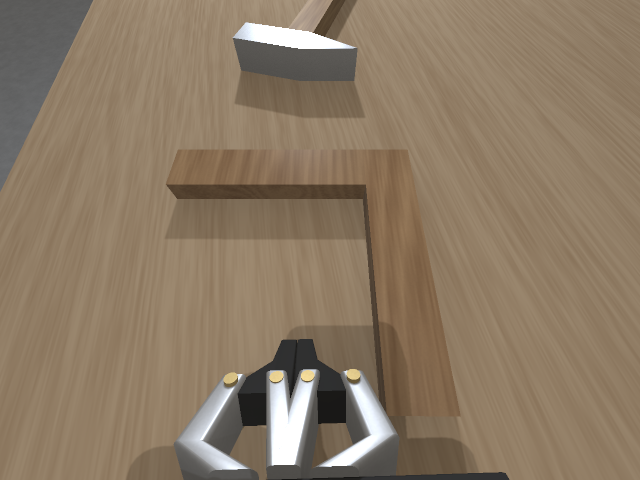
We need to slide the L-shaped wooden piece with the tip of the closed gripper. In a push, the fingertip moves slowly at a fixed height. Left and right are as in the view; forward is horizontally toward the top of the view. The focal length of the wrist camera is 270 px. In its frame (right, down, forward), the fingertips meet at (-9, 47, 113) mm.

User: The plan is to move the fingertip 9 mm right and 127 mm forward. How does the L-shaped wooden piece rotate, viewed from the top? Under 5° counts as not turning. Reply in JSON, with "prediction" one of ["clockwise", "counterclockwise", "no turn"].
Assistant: {"prediction": "clockwise"}
